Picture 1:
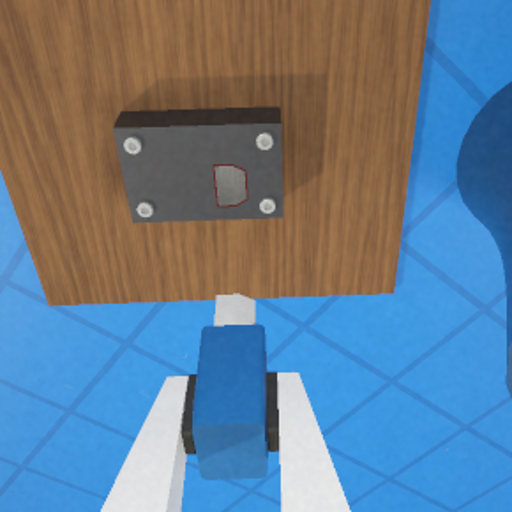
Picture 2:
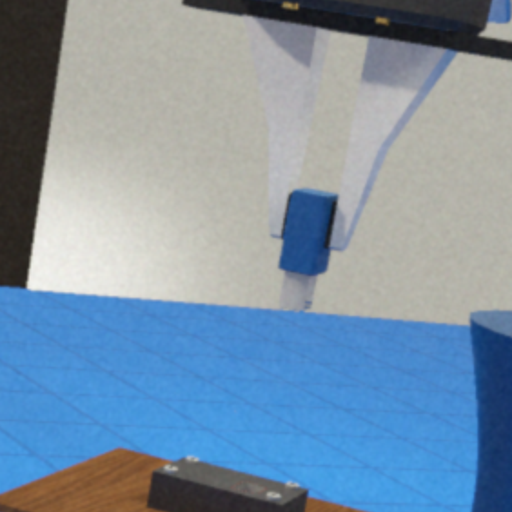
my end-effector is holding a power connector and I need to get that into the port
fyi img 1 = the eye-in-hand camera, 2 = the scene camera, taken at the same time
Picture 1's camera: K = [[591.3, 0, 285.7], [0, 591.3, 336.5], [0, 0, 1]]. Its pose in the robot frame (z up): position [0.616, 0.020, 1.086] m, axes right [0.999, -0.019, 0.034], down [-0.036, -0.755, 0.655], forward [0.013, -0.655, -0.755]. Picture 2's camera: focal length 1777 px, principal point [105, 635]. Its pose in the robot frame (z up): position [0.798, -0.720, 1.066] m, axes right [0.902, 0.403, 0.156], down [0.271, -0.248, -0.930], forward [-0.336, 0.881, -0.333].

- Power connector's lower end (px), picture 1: [237, 315]
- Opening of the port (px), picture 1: [231, 186]
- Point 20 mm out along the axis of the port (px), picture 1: [228, 215]
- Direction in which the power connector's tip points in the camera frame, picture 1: [-0.03, -0.67, 0.75]
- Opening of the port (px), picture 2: [249, 487]
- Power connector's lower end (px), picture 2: [295, 307]
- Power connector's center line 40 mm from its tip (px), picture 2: [315, 199]
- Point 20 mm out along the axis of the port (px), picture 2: [259, 437]
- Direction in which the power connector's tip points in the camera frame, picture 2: [-0.15, 0.93, 0.35]
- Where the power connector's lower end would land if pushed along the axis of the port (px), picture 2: [260, 490]
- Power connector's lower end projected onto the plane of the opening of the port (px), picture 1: [243, 184]
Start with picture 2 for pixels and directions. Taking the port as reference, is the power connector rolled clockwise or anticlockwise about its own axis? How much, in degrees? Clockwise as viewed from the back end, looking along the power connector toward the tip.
0 deg
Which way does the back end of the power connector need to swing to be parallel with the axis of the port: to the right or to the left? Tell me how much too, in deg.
0 deg
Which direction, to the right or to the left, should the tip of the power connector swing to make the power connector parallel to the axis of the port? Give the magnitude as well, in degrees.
0 deg
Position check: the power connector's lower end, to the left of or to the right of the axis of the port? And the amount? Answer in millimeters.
Right, 4.2 mm
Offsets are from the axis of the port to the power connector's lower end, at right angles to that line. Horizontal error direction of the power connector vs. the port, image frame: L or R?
R
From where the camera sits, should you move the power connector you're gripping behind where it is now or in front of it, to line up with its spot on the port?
Behind
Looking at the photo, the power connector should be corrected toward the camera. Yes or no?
No
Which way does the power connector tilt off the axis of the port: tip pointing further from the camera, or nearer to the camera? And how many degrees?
Further, 1 deg
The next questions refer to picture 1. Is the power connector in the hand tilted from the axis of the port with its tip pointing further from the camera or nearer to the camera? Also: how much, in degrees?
Nearer, 1 deg
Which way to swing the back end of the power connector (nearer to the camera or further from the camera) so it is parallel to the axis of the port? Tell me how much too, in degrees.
Nearer, 1 deg
